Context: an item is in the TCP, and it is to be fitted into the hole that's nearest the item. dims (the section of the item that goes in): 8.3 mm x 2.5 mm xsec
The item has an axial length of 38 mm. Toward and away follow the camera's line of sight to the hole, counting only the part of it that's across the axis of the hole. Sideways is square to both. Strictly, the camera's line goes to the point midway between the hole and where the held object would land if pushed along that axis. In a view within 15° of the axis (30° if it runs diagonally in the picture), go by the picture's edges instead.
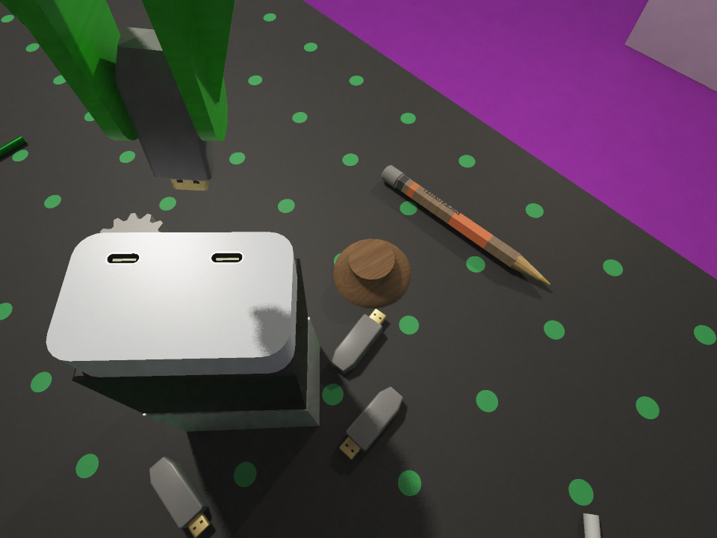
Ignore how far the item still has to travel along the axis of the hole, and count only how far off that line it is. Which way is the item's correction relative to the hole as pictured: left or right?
Right
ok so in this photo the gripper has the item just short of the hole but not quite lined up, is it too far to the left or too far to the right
too far to the left
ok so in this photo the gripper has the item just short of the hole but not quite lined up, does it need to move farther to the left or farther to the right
farther to the right
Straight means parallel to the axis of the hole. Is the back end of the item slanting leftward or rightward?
It slants rightward.
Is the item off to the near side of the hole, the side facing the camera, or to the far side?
far
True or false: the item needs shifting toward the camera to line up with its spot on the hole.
True
